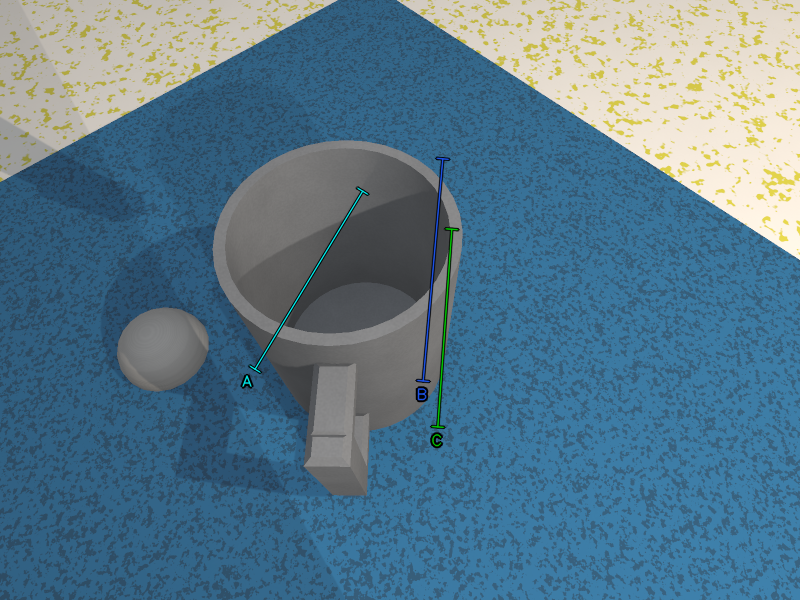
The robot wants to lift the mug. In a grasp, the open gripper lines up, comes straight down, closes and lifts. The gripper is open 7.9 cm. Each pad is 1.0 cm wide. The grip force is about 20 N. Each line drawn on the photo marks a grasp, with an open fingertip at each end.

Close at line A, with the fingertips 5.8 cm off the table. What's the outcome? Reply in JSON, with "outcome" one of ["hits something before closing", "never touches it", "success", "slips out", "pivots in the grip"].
{"outcome": "success"}
